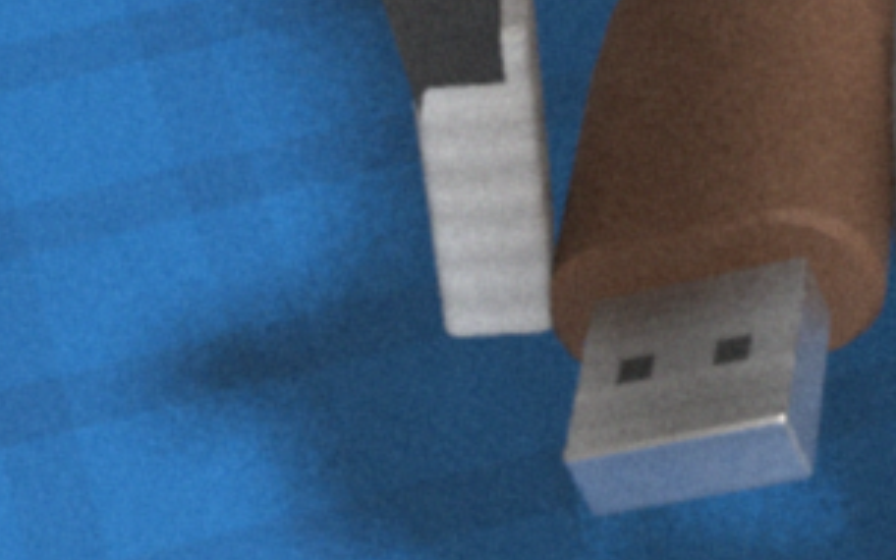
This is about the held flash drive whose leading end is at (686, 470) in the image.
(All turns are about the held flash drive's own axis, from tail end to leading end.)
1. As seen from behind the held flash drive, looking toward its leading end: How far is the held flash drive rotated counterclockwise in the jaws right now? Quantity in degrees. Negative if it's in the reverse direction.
-18
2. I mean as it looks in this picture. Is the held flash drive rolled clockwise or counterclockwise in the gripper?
counterclockwise
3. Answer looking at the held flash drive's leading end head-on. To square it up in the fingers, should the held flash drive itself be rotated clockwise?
yes
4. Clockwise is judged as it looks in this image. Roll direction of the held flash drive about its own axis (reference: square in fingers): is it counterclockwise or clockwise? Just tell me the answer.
counterclockwise
